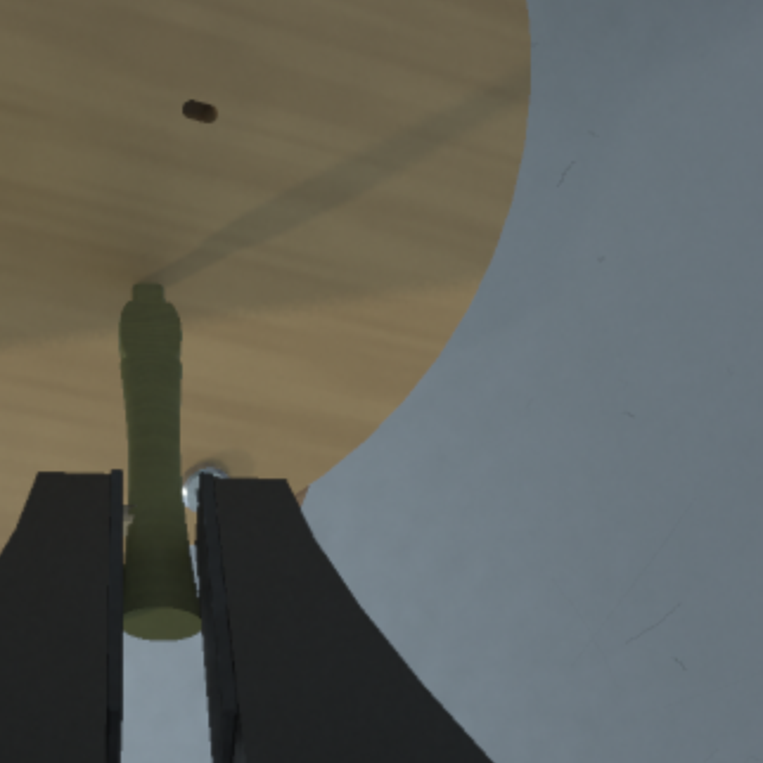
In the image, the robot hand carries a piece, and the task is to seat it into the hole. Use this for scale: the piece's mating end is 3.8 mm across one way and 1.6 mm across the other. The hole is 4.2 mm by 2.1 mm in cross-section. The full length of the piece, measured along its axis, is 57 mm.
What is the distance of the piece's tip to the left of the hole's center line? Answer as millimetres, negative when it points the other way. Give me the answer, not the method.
+5.5
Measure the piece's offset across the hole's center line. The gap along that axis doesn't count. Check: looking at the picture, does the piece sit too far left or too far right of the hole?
Too far left
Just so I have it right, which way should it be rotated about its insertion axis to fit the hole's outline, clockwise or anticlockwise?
Clockwise
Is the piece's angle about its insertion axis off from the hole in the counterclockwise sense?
Yes.
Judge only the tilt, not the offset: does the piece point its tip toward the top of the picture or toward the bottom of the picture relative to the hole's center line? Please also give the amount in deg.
Up, 7°
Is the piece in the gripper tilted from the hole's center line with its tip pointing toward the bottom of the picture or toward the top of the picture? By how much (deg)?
Up, 7°
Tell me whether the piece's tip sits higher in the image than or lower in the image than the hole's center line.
Lower
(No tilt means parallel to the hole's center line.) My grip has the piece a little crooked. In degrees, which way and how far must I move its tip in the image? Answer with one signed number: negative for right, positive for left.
14°
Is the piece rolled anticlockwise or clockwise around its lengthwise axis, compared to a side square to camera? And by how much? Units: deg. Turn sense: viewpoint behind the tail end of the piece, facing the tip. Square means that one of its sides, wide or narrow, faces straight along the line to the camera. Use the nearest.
Clockwise, 4°
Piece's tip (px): (148, 289)
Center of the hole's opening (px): (200, 111)
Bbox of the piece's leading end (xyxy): [131, 282, 164, 295]
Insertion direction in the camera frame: [-0.20, -0.35, 0.91]
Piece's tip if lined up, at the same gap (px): (201, 112)
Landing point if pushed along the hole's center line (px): (146, 287)
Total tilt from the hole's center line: 16°
